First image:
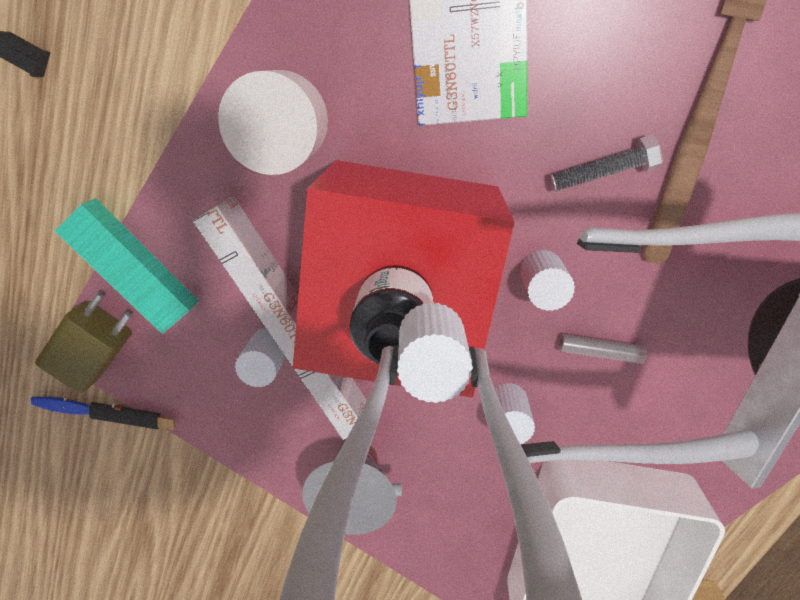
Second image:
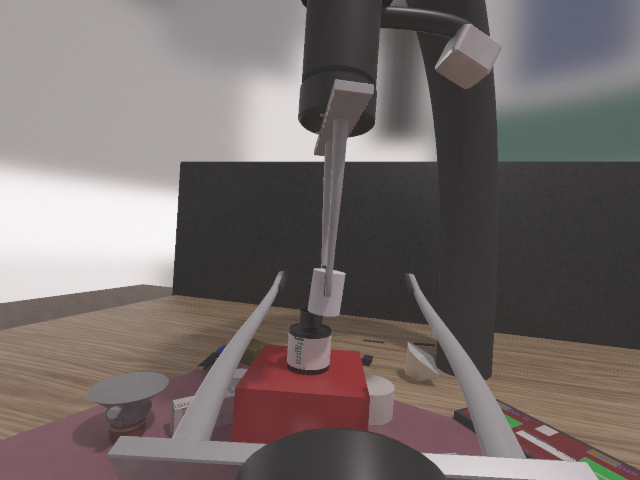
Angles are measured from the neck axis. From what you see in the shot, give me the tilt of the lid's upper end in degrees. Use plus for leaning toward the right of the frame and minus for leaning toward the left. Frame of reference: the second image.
5°
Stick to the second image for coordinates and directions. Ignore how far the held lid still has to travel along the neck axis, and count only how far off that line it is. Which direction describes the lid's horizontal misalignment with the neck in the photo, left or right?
Right
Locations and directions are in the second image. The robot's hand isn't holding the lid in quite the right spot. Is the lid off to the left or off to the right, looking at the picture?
It's off to the right.
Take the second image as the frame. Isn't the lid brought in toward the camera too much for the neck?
Yes
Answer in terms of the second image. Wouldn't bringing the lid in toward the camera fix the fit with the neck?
No
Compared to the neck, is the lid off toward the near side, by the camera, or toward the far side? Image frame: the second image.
Toward the near side, 15.8 mm.
